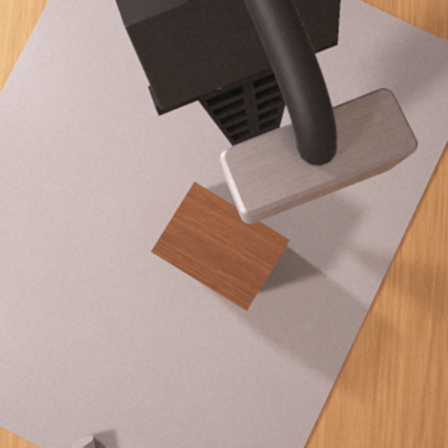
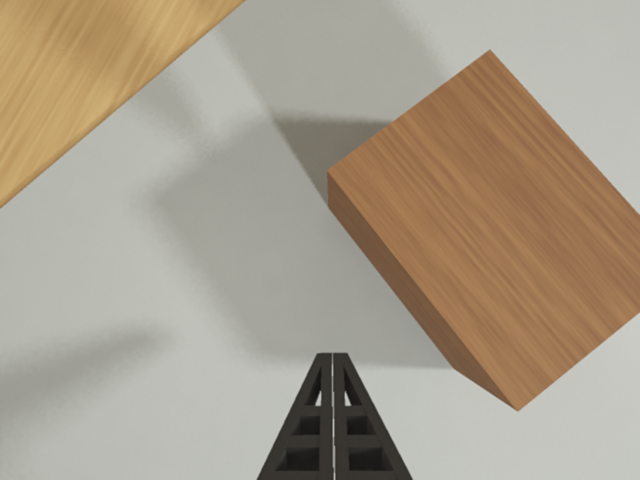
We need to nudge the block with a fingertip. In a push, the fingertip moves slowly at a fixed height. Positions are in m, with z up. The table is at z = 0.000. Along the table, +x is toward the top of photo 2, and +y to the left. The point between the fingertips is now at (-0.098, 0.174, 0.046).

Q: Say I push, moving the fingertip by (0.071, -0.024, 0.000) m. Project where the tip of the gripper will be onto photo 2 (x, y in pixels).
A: (411, 121)

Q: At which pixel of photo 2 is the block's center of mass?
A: (469, 232)

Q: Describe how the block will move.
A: It slides, and turns clockwise by about 35° (seen from above).

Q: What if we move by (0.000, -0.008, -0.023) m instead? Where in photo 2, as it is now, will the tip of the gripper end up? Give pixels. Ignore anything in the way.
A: (356, 349)

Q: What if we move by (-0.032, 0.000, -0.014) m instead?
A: (332, 461)
